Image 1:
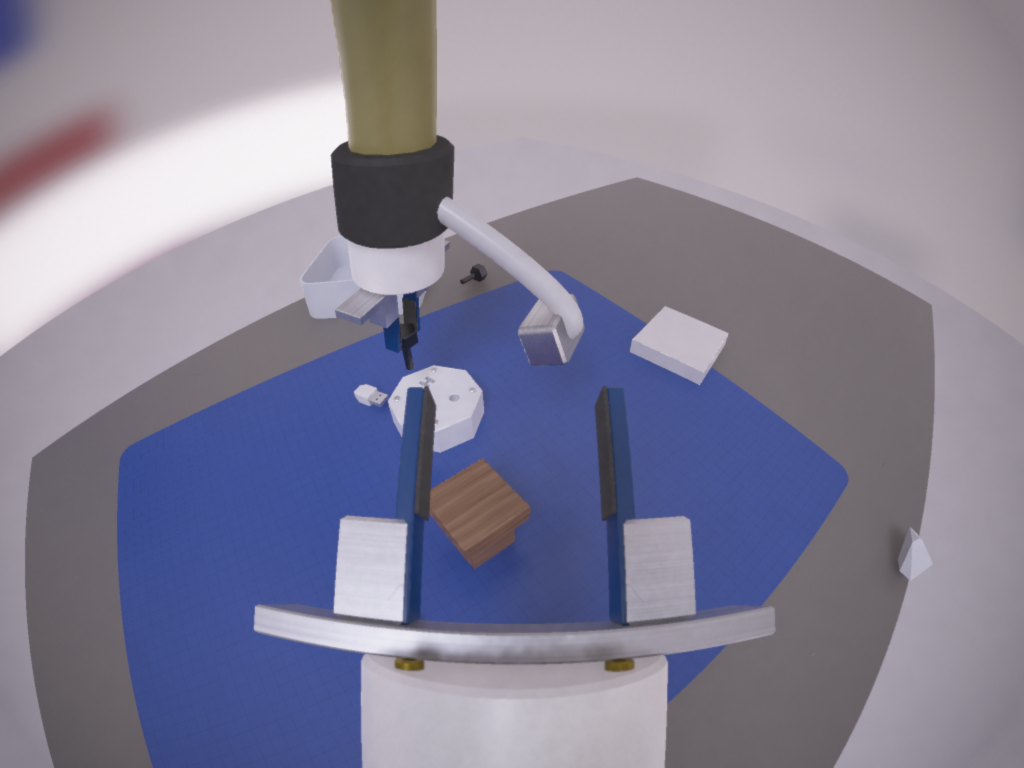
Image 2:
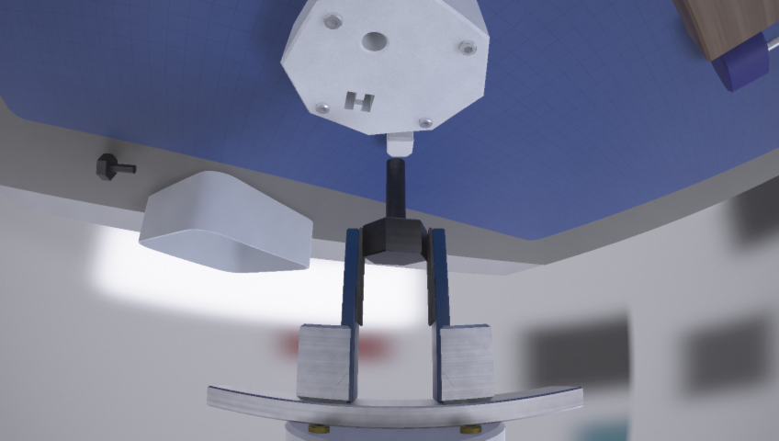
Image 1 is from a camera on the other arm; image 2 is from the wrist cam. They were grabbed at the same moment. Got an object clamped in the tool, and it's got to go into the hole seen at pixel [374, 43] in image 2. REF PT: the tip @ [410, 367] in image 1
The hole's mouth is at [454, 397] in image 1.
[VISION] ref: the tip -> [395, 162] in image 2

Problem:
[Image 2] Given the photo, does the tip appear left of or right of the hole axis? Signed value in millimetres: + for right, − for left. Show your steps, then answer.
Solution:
Tip at [395, 162], hole at [374, 43]
Gap along the axis ≈ 25.6 mm
Pushed straight in, it lands at [395, 106]
Its miss has a component of 22.3 px right
Scale that way ≈ 2.91 px/mm
Offset = 22.3 / 2.91 = 7.7 mm
Answer: 7.7

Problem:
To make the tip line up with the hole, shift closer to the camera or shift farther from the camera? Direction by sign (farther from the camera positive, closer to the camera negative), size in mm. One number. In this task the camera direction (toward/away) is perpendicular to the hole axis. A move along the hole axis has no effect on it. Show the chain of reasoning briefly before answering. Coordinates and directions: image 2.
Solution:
Image 2: tip at [395, 162], hole at [374, 43]
Image 1: tip at [410, 367], hole at [454, 397]
Let g be the gap along the axis, d the offset away from image 2's camera, and s the offset to the right in image 2
s ≈ 7.7 mm
In image 2 it looks 39.6 mm out along the axis: 0.61 g + 0.79 d - 0.05 s = 39.6
In image 1 it looks -29.5 mm across the axis (right is positive): -0.82 d - 0.58 s = -29.5
Solving: g = 26.0 mm, d = 30.5 mm
Answer: -30.5
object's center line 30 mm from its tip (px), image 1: [403, 334]
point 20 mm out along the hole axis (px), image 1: [451, 377]
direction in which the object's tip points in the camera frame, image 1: [0.03, 0.75, 0.66]
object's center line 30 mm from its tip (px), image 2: [395, 247]
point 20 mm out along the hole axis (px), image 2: [371, 87]
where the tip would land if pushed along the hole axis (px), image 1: [415, 392]
